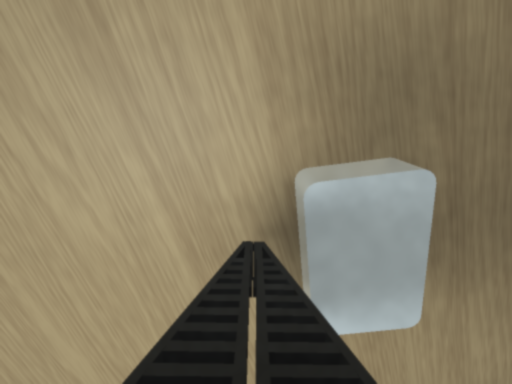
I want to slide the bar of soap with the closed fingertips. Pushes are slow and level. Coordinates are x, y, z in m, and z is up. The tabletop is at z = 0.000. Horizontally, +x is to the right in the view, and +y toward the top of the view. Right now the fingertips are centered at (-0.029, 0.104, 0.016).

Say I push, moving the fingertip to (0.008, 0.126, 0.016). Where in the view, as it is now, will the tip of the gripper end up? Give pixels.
(326, 208)

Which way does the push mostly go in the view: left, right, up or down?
right

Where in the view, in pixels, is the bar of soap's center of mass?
(357, 248)

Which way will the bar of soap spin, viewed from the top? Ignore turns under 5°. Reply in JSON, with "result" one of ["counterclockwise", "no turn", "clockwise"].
{"result": "clockwise"}

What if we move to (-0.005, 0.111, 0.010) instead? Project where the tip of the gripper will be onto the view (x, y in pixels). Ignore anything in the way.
(297, 228)

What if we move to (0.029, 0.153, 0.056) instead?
(431, 177)

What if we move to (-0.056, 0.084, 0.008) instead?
(209, 267)
